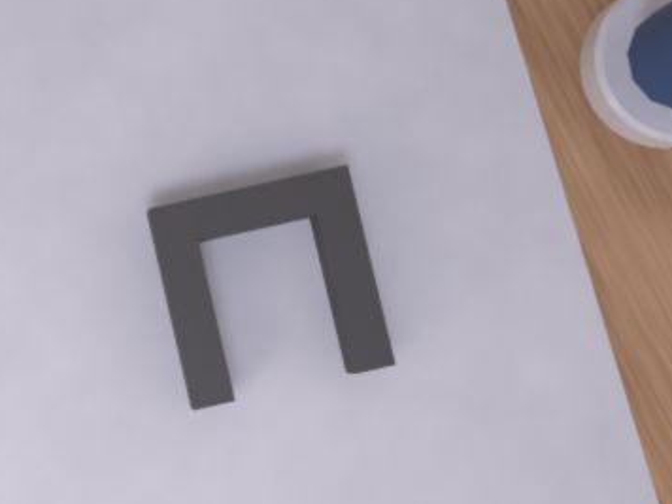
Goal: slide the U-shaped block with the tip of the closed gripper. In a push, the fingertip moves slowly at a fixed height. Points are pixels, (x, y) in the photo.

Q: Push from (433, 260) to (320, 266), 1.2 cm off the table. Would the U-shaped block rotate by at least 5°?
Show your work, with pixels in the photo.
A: In the photo, it goes mostly left.
The center of mass is at (264, 269).
The push's line passes through the center of mass.
Pushing left, through the center of mass, slides it with almost no turn.
Answer: No
